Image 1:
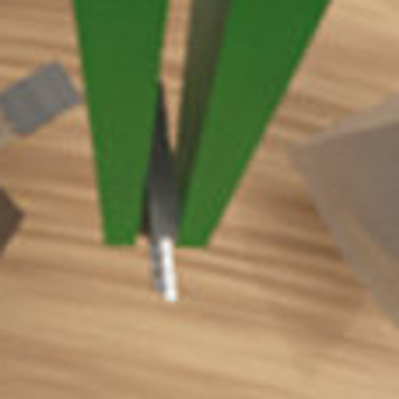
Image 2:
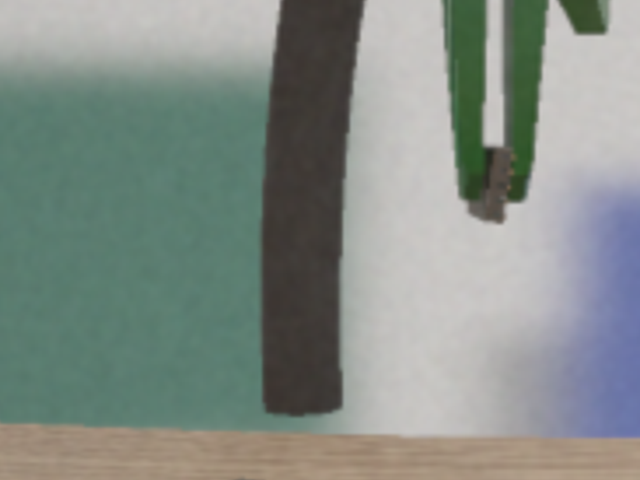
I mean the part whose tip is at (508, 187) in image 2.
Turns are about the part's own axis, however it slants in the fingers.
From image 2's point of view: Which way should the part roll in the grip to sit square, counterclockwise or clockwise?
counterclockwise

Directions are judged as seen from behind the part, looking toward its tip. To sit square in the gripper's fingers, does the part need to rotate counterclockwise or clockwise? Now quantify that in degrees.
6° clockwise

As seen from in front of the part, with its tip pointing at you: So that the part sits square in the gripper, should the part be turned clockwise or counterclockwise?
counterclockwise

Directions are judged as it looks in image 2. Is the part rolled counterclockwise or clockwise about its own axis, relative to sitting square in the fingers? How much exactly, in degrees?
6° clockwise
